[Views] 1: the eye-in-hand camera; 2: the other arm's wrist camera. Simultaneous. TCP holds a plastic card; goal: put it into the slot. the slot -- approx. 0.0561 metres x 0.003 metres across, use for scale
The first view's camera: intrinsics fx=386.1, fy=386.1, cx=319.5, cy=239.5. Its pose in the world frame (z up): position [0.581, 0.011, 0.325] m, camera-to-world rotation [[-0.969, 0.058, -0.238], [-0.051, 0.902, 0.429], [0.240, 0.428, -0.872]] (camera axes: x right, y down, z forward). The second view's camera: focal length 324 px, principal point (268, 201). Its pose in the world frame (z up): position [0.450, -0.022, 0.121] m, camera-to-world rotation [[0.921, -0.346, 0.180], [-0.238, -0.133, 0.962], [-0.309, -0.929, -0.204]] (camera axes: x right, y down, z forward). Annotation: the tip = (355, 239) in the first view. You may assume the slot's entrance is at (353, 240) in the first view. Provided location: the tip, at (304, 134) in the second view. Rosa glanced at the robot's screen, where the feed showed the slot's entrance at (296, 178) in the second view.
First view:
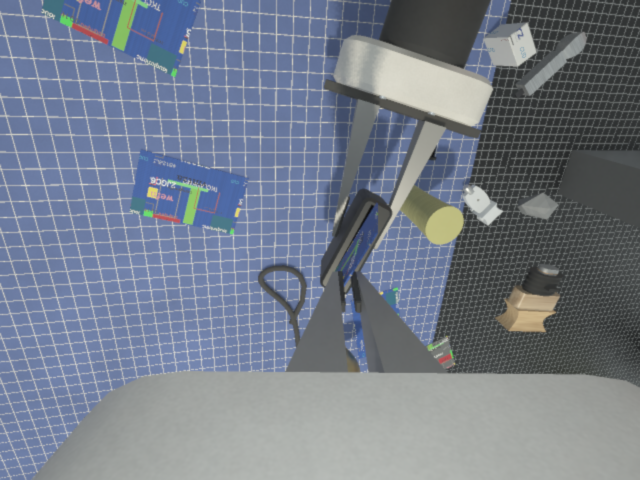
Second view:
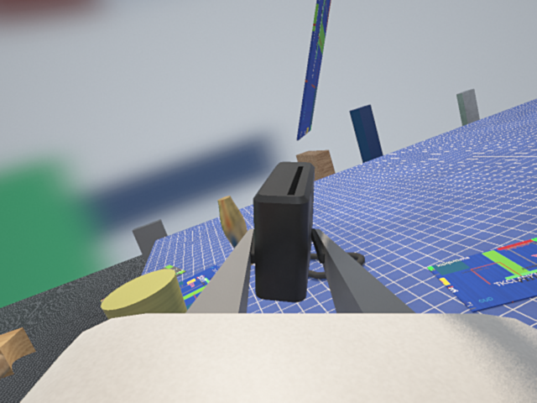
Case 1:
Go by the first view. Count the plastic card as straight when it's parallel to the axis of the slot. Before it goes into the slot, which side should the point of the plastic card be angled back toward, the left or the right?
It should be angled back toward the left.
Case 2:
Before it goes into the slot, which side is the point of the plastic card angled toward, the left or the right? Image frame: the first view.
It's angled toward the right.
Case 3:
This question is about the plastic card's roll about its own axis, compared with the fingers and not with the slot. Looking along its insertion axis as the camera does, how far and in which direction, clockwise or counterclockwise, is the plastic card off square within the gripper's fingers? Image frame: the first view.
It's 29° clockwise off square in the fingers.
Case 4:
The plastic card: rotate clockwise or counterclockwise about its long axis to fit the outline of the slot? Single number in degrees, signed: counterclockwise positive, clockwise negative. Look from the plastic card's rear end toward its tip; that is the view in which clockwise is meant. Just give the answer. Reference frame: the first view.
+2
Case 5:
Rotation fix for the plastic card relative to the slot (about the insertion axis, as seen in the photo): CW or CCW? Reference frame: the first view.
CCW
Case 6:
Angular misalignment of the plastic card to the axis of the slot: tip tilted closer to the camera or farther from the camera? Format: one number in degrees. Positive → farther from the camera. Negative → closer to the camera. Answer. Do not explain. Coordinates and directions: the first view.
+3
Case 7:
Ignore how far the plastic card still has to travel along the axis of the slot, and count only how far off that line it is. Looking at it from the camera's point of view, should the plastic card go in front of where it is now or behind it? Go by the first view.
behind
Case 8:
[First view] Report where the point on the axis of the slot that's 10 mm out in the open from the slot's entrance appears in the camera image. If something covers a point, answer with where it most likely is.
(354, 244)
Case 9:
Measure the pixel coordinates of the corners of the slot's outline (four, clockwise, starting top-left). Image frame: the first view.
(371, 204), (375, 206), (337, 274), (333, 273)
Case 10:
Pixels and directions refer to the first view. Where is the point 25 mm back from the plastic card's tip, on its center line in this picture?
(352, 249)
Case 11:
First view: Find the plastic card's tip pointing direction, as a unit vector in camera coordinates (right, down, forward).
[0.14, -0.24, 0.96]
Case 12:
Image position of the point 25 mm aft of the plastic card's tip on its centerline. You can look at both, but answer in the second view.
(314, 74)
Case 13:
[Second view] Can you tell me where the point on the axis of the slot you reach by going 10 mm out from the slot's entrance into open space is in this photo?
(297, 157)
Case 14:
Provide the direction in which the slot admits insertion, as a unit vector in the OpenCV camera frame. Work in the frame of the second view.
[0.01, 0.95, 0.31]
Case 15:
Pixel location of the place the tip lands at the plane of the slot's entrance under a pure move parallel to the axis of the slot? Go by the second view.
(303, 181)
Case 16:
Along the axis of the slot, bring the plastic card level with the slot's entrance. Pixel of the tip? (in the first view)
(353, 230)
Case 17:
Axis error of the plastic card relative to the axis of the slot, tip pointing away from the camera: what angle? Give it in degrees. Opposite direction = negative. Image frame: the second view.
-1
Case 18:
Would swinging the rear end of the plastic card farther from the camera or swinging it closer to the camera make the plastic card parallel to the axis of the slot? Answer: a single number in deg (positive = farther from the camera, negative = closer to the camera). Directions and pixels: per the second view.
-1
